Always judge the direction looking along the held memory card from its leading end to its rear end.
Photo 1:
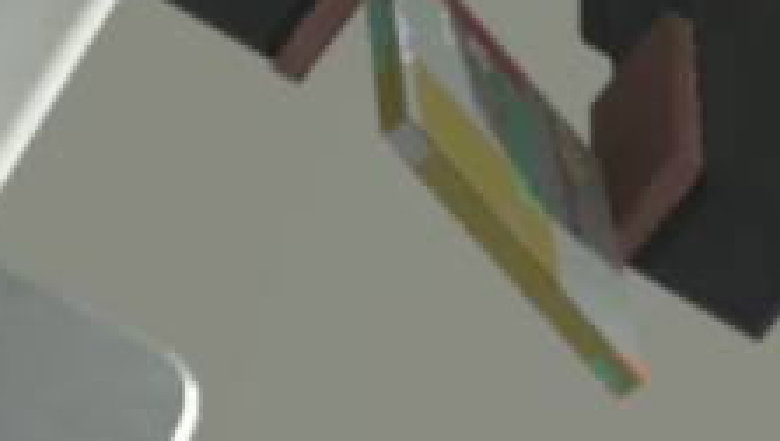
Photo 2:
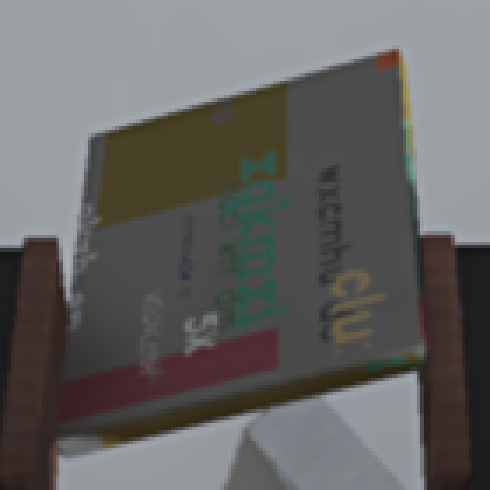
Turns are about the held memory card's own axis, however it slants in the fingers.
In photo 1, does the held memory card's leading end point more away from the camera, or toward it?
Toward

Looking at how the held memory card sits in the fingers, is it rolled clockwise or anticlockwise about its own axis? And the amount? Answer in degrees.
Clockwise, 19 deg
